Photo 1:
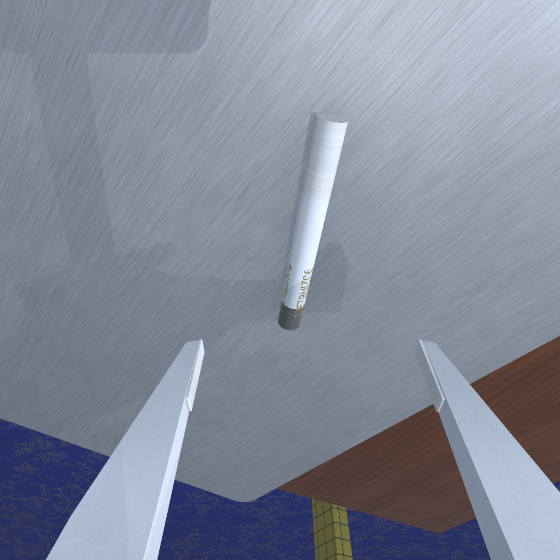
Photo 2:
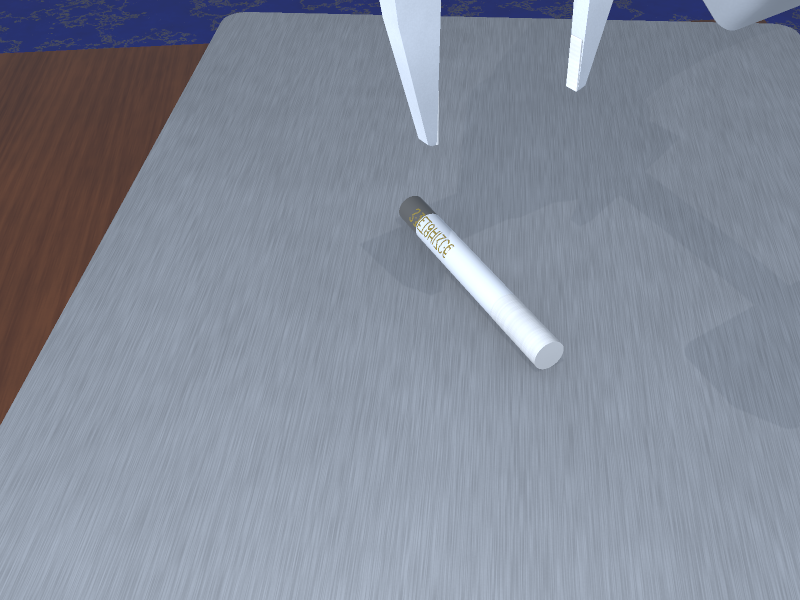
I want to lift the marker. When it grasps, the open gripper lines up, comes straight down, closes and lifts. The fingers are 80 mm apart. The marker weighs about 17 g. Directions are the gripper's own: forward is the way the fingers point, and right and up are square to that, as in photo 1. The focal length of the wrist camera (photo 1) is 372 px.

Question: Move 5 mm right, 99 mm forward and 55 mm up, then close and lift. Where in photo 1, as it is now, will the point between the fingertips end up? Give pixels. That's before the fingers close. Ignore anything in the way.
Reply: [312, 120]

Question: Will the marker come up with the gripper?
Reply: Yes

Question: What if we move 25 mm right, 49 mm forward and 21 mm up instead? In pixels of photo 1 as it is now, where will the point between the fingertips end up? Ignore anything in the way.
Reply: [362, 230]

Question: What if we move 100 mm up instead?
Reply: [329, 23]
